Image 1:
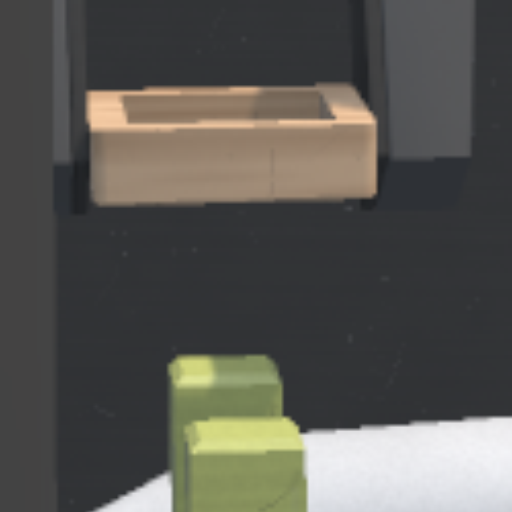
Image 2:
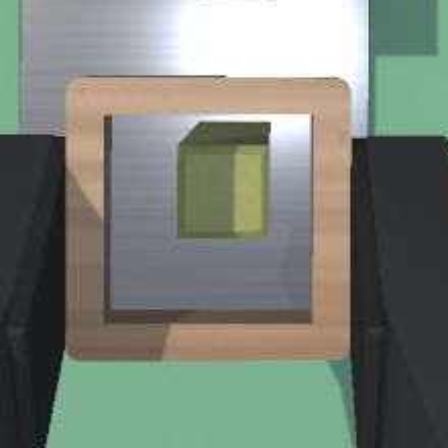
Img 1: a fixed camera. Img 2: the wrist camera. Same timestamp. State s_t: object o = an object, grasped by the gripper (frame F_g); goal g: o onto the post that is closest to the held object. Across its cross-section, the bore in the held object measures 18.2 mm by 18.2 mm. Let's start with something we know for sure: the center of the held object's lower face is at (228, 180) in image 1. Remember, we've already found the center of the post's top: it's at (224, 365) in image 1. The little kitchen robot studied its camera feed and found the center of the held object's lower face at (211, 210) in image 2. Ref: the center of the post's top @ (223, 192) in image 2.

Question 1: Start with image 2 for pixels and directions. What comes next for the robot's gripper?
It's lined up and straight, so slide it straight on.
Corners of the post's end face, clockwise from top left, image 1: (178, 357), (265, 355), (271, 373), (183, 375)
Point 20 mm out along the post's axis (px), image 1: (221, 145)
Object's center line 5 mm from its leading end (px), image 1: (226, 124)
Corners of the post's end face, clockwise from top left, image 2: (185, 154), (261, 154), (261, 231), (184, 231)
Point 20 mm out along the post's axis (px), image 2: (216, 216)
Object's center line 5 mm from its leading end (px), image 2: (209, 217)
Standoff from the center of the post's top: 17 mm
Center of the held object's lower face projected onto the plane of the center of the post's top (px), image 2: (217, 191)
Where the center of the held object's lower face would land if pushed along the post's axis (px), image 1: (231, 365)
